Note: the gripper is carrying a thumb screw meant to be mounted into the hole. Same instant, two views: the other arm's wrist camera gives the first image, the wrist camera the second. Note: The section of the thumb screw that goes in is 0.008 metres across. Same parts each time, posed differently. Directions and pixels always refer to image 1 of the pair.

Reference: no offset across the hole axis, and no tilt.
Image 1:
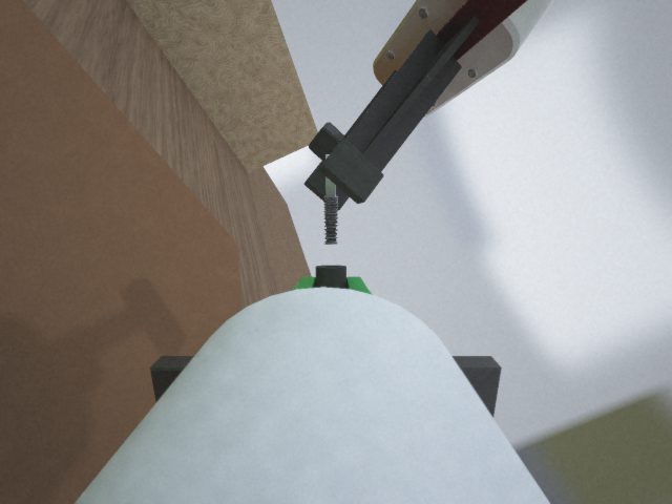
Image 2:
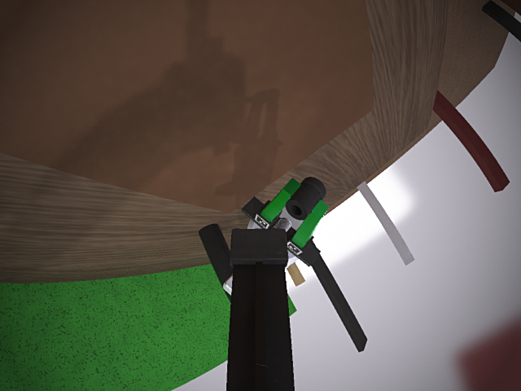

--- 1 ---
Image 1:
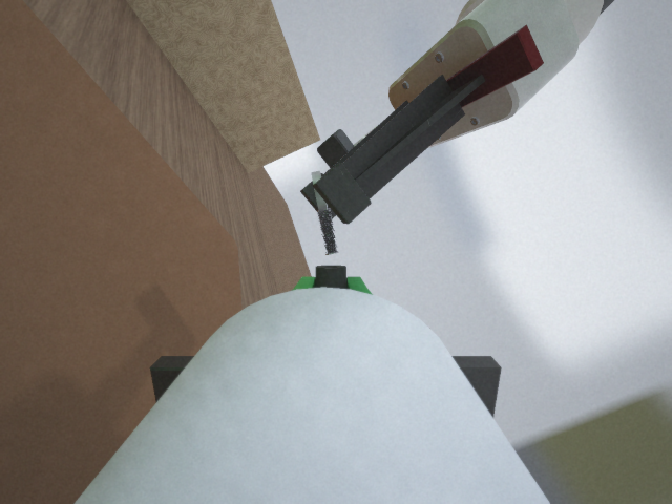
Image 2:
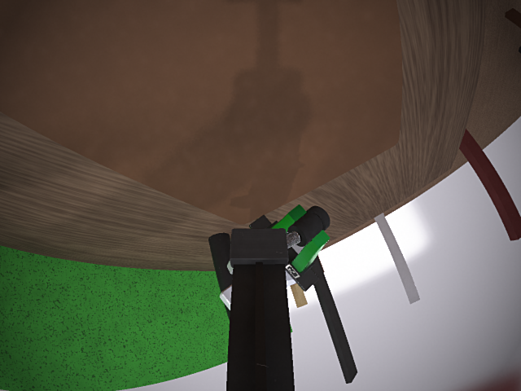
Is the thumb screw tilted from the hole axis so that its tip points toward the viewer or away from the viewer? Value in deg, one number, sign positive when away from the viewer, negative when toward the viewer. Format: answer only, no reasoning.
-1.8

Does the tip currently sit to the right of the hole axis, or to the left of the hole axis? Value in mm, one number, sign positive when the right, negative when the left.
0.7

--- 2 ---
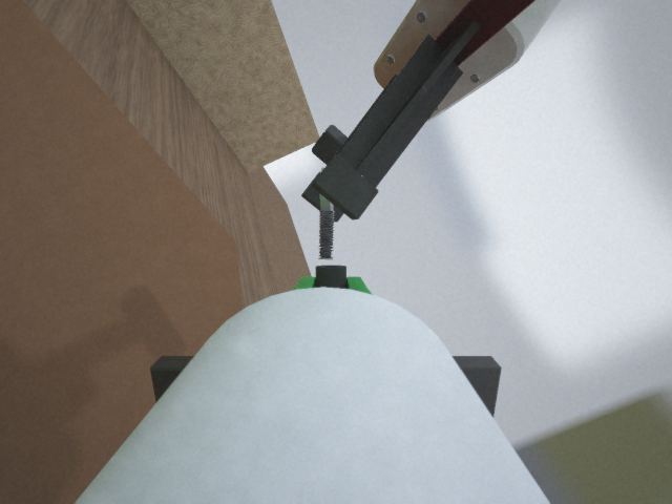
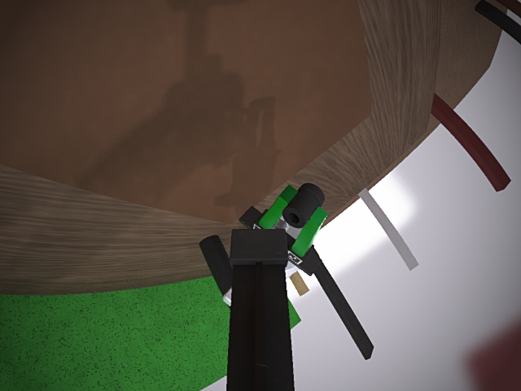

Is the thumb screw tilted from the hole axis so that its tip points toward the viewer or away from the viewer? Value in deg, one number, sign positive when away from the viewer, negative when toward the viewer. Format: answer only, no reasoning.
-5.5

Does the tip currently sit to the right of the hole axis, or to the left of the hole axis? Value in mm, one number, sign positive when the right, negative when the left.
-2.8

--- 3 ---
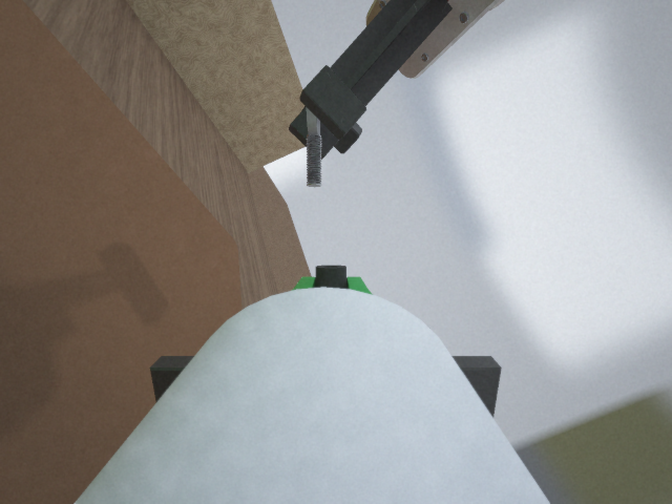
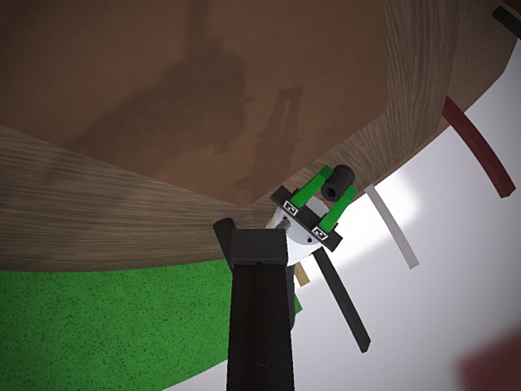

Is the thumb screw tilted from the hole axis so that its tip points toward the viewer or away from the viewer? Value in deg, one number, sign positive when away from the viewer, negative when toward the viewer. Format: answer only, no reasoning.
-0.4

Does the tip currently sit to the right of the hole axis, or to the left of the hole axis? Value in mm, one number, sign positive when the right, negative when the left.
-8.7

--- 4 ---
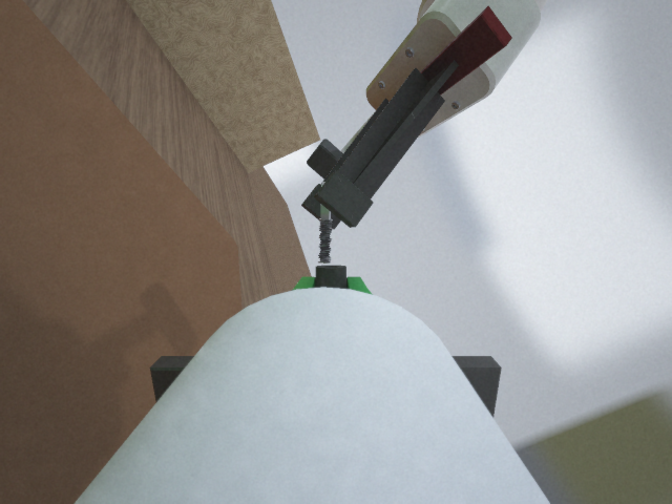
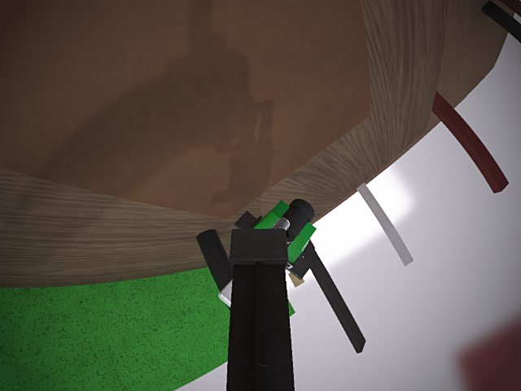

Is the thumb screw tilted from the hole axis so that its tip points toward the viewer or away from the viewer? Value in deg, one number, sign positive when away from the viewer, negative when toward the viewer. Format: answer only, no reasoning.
-1.9

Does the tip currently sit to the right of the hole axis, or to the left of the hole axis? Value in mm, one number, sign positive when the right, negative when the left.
-3.6

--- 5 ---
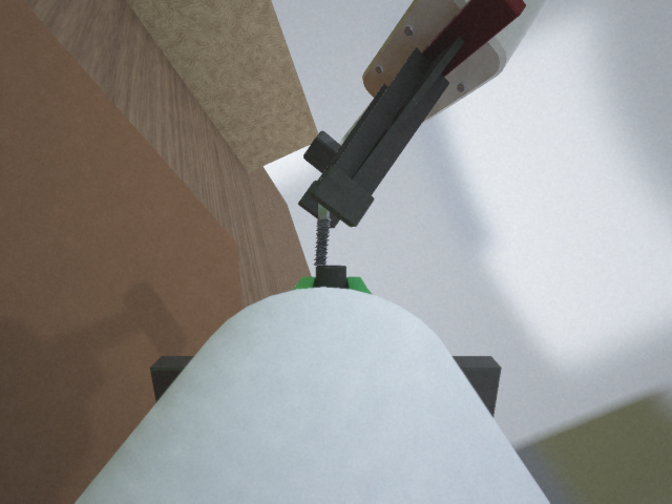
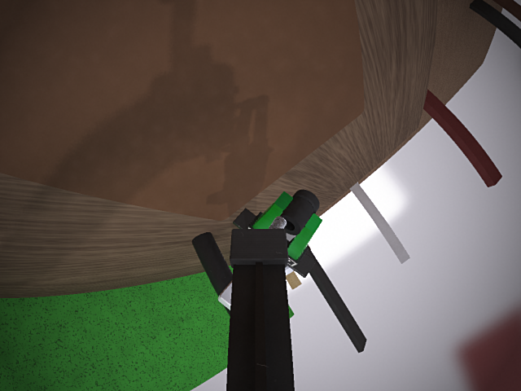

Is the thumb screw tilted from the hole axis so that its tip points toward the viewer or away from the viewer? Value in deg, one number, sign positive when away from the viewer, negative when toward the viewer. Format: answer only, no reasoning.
-2.5

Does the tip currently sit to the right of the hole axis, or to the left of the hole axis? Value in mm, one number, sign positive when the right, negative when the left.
-5.7
